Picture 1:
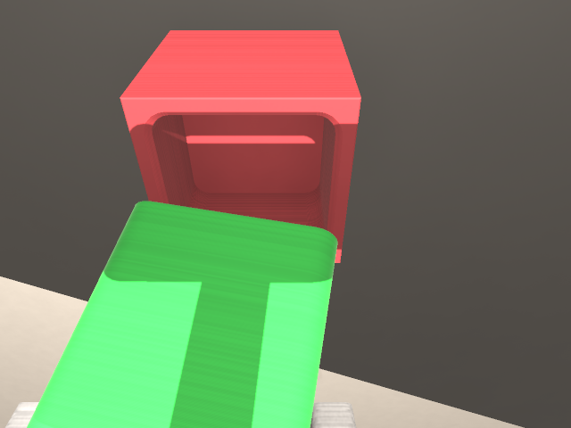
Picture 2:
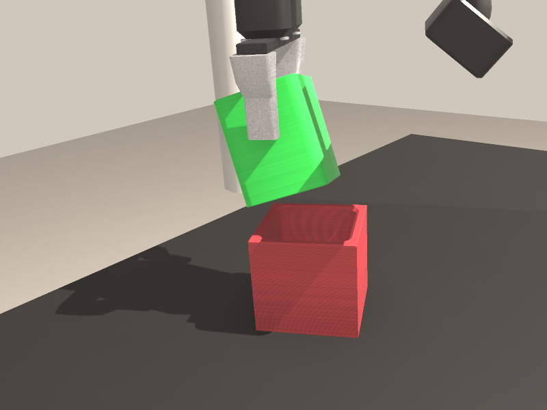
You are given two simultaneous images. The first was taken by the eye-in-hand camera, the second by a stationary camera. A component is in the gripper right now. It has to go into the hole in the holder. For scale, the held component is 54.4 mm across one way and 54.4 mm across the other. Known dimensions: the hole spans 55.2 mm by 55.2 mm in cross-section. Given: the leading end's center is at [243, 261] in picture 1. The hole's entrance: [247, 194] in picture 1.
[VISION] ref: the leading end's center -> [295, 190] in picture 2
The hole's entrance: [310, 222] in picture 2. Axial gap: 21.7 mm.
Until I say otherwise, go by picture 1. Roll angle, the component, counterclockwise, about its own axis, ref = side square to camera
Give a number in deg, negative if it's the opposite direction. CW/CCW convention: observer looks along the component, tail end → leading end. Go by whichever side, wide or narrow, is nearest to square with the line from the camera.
14
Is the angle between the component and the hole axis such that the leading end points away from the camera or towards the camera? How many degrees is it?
Towards, 19 deg
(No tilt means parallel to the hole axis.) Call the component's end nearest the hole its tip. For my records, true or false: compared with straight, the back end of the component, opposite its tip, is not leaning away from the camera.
False
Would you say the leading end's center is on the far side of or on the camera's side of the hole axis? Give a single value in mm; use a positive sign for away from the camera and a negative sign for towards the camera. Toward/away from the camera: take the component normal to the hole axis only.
9.1
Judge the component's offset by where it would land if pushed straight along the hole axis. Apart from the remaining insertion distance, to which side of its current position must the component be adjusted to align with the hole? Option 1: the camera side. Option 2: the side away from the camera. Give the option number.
1
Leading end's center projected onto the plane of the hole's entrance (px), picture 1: [248, 215]
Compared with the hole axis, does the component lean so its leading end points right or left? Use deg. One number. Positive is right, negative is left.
9
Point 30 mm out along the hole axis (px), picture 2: [308, 178]
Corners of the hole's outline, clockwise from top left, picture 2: [279, 205], [357, 207], [347, 240], [259, 237]
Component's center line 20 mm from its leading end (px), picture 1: [225, 325]
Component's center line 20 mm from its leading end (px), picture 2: [286, 161]
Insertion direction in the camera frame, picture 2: [0.06, 0.93, 0.36]
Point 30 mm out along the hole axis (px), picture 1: [239, 260]
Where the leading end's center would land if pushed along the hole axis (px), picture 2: [297, 221]
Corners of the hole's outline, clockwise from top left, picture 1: [146, 118], [337, 118], [325, 252], [178, 252]
